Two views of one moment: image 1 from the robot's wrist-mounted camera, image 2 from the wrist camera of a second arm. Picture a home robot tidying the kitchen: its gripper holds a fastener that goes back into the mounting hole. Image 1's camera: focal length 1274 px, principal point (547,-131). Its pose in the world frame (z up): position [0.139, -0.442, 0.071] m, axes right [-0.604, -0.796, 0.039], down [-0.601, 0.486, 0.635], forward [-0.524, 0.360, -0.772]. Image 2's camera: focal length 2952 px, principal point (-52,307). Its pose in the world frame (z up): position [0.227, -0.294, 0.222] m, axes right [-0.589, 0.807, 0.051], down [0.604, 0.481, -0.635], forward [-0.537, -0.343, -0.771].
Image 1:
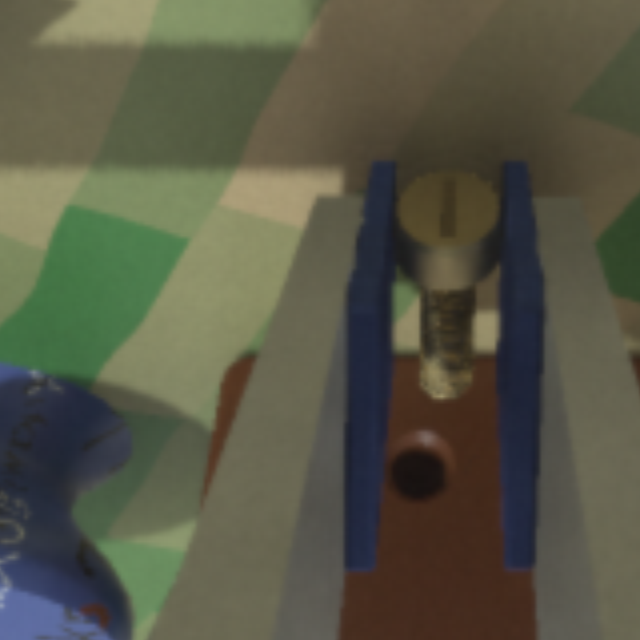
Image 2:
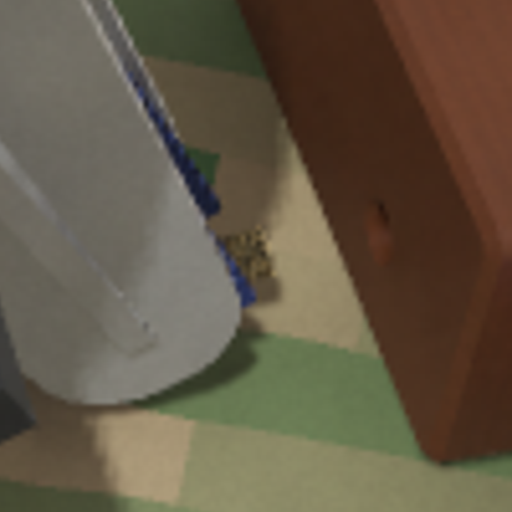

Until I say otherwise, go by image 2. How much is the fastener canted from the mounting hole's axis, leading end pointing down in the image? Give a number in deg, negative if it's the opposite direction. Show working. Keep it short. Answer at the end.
Leading end at (267,252)
10 mm back along its center line: (166,275)
If it were straight, that would be at (167,266)
The difference has a component of 8.8 px down in the image
At about 10.48 px/mm, that's 8.8 / 10.48 = 0.8 mm
Its tail end leans asin(0.8 / 10) = 5° that way, so its leading end points up in the image
Answer: -5
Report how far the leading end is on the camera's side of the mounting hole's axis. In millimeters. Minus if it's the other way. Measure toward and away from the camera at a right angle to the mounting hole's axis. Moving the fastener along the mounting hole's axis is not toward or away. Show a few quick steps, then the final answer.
Image 2: leading end at (267,252), mounting hole at (379,232)
Image 1: leading end at (446,377), mounting hole at (419,466)
Let g be the gap along the axis, d the offset away from image 2's camera, and s the offset downward in image 2
s ≈ 0.3 mm
In image 2 it looks 10.8 mm out along the axis: 0.95 g + 0.32 d = 10.8
In image 1 it looks 2.5 mm across the axis (right is positive): 0.65 d - 0.76 s = 2.5
Solving: g = 10.0 mm, d = 4.2 mm
Answer: -4.2
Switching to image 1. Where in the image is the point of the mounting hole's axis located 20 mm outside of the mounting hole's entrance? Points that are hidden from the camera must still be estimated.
(419,355)
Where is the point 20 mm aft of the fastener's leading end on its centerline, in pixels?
(448,227)
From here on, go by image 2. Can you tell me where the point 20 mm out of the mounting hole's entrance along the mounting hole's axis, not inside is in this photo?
(177,261)
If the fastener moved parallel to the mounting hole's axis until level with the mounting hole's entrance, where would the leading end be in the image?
(365,237)
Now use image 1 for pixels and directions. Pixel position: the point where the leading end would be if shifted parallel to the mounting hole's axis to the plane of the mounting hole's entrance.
(445,430)
